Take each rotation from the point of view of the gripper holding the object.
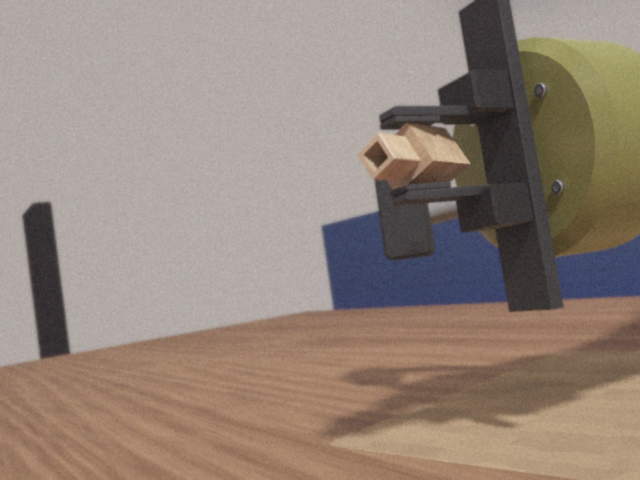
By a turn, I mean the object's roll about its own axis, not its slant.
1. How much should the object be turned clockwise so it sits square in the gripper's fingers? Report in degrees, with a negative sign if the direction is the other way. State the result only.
-26.3
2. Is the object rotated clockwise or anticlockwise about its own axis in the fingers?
clockwise
